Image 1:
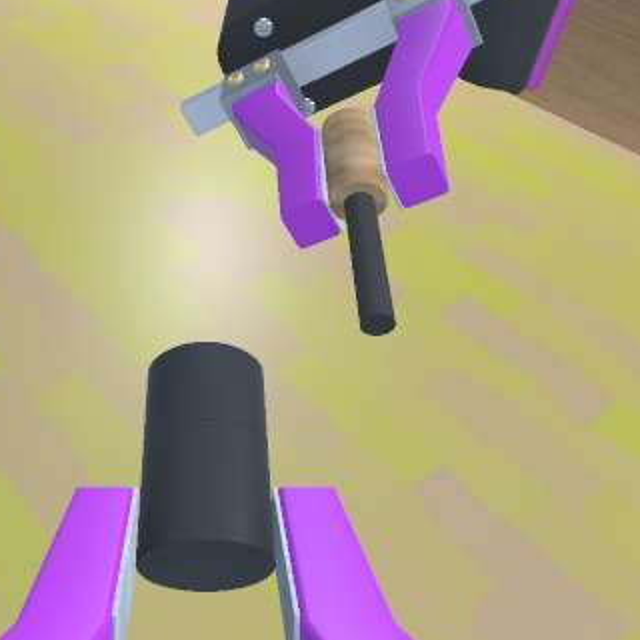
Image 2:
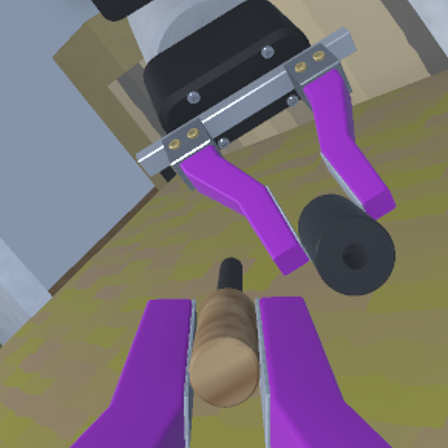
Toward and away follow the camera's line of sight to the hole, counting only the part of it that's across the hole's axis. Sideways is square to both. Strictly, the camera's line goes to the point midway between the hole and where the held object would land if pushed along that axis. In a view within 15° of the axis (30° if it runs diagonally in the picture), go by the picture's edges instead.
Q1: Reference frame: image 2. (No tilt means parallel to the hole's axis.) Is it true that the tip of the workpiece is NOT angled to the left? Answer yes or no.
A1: yes

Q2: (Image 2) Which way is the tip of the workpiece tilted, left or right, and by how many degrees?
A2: Right, 2 degrees

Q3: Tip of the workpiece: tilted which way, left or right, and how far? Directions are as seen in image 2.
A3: 2° to the right

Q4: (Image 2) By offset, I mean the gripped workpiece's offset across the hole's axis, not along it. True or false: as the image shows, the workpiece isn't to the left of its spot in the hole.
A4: False
